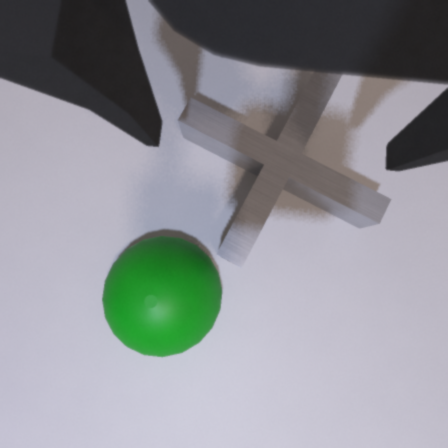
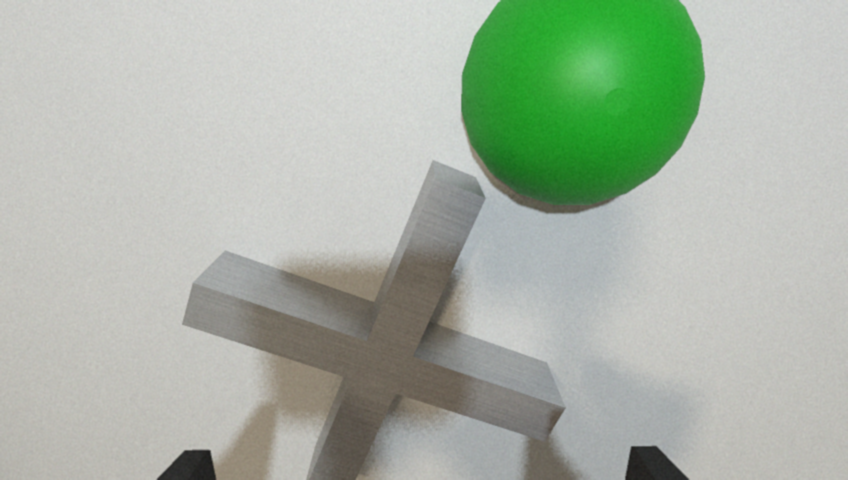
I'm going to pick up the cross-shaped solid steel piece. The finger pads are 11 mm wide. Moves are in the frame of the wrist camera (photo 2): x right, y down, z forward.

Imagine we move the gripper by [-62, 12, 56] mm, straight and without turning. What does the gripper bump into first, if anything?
Nothing

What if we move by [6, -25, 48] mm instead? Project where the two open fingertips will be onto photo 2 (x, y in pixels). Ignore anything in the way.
[301, 312] and [583, 310]

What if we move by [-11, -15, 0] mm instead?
[163, 393] and [577, 390]

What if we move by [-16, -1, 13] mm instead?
[170, 435] and [537, 432]
